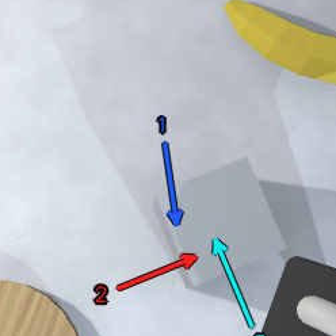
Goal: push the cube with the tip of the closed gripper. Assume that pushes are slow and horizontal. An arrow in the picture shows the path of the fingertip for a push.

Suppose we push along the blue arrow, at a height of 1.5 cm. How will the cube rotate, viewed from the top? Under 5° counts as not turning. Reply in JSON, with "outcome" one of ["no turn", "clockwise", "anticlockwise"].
{"outcome": "anticlockwise"}
